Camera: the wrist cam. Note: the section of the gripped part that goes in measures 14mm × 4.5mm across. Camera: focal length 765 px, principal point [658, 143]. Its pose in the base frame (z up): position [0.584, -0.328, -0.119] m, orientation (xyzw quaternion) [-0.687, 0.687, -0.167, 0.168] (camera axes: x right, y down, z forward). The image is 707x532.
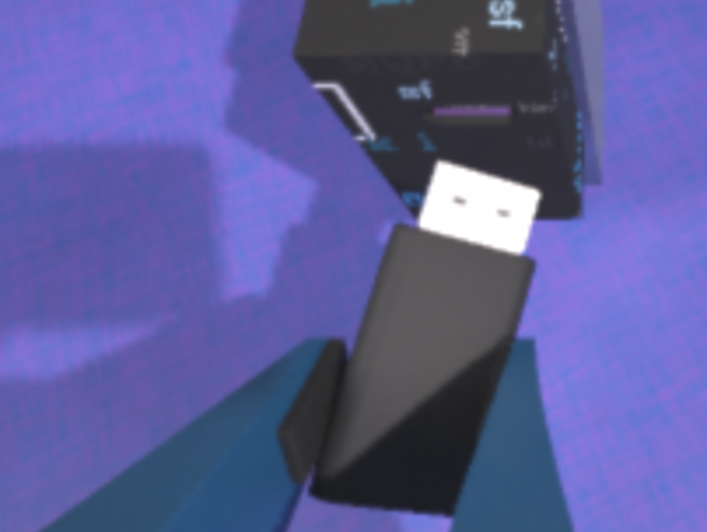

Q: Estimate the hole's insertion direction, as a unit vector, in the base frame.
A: [1.00, 0.02, 0.00]
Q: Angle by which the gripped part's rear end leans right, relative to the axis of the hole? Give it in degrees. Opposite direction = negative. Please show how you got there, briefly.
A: Leading end at [487, 177]
30 mm back along its center line: [420, 396]
If it were straight, that would be at [466, 403]
The difference has a component of 47.1 px left
At about 8.21 px/mm, that's 47.1 / 8.21 = 5.7 mm
Its rear end leans asin(5.7 / 30) = 11° that way, so its leading end points right
So: -11
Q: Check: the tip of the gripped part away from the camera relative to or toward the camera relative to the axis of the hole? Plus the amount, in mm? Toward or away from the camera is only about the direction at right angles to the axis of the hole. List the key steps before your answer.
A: Leading end at [487, 177], hole at [471, 116]
Gap along the axis ≈ 11.9 mm
Pushed straight in, it lands at [493, 103]
Its miss has a component of 15.2 px toward the camera
Scale that way ≈ 3.31 px/mm
Offset = 15.2 / 3.31 = 4.6 mm
So: 4.6 mm toward
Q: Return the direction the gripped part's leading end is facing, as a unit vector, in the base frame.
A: [0.93, -0.25, 0.26]
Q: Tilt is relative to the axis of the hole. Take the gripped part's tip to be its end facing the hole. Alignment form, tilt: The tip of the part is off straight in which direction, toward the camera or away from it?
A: The tip is off straight by 19° toward the camera.
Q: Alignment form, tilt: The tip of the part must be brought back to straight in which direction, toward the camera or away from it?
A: The tip must be brought back 19° away from the camera.
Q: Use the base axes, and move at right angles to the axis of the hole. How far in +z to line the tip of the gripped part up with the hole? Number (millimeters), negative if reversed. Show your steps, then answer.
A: Move right ≈ -3.0 mm, along [0.02, -0.97, -0.25]
Move away from the camera ≈ 4.6 mm, along [0.00, 0.25, -0.97]
z: -3.0 × -0.25 + 4.6 × -0.97 = -3.7 mm
So: -3.7
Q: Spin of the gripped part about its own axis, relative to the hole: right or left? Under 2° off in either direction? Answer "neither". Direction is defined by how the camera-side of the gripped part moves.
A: Right
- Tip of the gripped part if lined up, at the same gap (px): [464, 188]
